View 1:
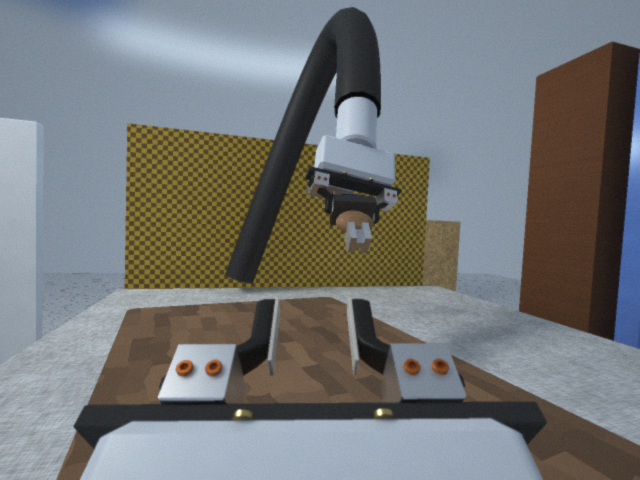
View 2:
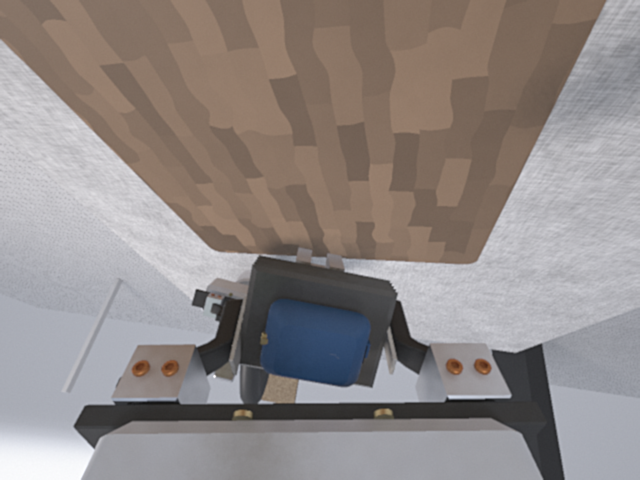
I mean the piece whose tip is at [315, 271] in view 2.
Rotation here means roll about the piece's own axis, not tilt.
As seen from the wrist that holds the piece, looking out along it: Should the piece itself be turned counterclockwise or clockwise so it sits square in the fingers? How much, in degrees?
counterclockwise, 11.3 degrees
